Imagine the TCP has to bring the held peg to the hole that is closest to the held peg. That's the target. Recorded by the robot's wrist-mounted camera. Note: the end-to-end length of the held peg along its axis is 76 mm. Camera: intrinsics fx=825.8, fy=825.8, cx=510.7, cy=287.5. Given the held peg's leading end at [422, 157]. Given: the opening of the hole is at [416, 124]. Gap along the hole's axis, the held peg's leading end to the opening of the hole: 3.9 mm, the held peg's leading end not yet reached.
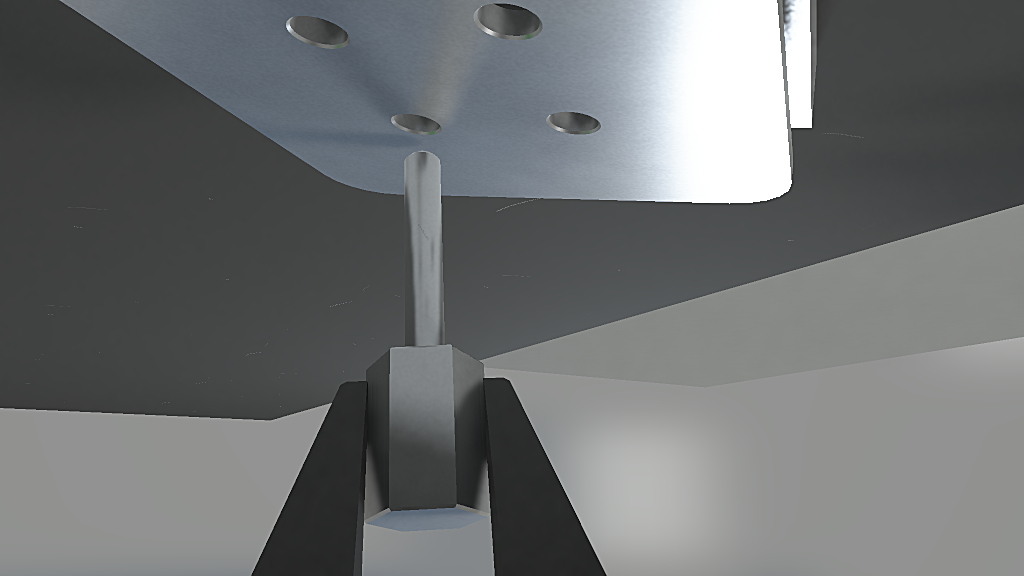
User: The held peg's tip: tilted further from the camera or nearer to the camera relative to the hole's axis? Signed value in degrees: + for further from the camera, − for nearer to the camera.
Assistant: 17.1
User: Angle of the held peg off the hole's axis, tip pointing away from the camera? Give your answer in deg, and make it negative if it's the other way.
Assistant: 17.1
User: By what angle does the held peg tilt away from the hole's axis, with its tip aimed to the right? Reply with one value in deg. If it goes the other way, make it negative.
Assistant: -8.6
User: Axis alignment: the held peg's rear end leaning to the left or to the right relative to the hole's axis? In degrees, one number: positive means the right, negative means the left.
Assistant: 8.6
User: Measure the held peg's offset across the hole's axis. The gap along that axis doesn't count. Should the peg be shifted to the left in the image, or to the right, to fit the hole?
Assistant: It should be shifted to the left.
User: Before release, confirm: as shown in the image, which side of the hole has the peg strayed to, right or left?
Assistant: Right
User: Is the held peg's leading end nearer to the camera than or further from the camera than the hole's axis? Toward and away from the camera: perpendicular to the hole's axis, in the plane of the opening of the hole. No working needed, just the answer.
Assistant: further
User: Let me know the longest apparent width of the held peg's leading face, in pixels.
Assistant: 24
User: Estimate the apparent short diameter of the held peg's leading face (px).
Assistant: 14
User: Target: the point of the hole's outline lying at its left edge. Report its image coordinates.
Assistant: [393, 120]
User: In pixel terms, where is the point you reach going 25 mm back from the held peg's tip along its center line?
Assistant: [423, 260]
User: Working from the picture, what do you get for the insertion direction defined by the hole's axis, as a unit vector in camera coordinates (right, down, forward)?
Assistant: [0.14, -0.97, 0.19]
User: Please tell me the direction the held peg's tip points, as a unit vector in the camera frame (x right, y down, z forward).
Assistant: [-0.06, -0.89, 0.45]
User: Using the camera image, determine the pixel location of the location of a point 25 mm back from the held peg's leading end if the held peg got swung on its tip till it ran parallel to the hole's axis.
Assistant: [402, 270]
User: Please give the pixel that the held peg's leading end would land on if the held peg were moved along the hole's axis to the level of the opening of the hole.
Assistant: [425, 140]
